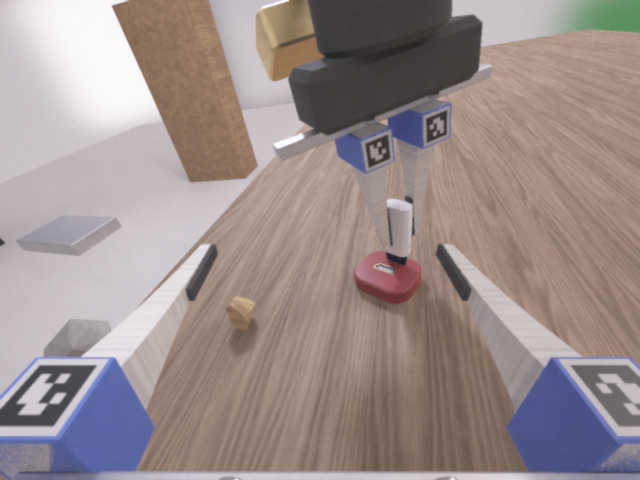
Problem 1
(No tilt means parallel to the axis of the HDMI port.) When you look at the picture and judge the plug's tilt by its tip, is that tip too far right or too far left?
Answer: The tip is too far left.
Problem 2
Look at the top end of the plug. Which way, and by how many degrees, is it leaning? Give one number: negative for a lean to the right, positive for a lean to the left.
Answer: -1.8°
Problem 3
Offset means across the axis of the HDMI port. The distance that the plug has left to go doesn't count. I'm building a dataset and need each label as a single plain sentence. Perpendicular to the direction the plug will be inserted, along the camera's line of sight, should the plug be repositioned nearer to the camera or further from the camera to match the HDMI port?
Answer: It should be repositioned nearer to the camera.
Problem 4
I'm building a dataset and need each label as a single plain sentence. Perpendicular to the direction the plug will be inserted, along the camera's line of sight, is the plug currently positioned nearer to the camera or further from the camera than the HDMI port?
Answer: It is positioned further from the camera.
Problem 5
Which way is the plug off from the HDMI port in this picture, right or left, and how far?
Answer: Right, 7.8 mm
